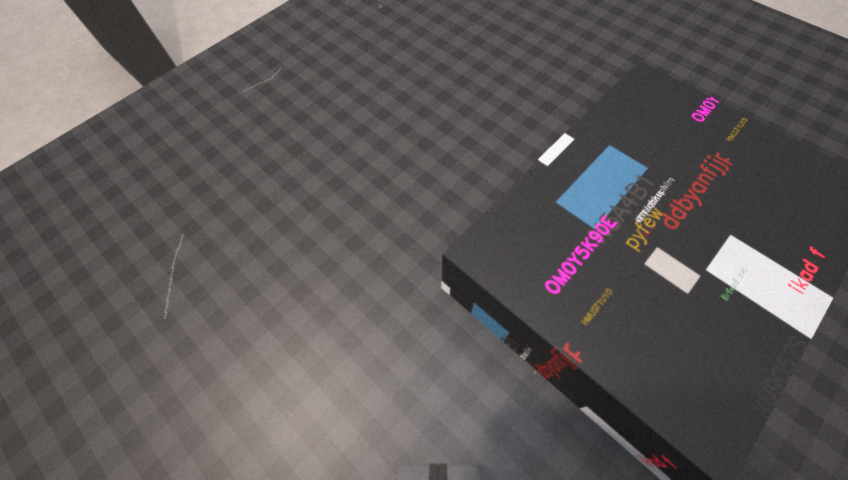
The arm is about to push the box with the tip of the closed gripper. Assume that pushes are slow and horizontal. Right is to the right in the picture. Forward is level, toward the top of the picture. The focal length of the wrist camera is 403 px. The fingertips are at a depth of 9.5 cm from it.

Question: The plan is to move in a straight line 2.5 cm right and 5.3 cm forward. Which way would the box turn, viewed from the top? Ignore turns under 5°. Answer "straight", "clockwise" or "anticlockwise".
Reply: clockwise
